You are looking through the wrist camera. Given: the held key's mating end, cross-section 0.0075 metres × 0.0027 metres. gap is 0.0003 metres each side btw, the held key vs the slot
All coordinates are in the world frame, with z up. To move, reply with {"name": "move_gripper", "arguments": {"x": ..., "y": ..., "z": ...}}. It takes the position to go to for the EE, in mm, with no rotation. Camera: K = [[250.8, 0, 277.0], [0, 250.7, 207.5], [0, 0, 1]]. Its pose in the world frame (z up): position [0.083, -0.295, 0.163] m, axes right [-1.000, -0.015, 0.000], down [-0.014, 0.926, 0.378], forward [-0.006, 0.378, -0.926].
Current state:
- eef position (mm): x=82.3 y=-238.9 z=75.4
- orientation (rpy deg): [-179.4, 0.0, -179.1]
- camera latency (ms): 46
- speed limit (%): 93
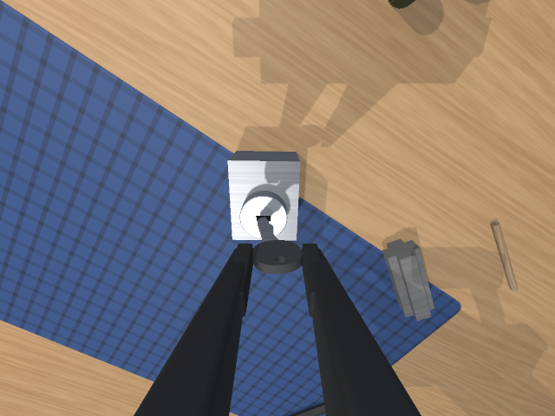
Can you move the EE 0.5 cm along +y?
{"name": "move_gripper", "arguments": {"x": 82.3, "y": -233.9, "z": 75.4}}
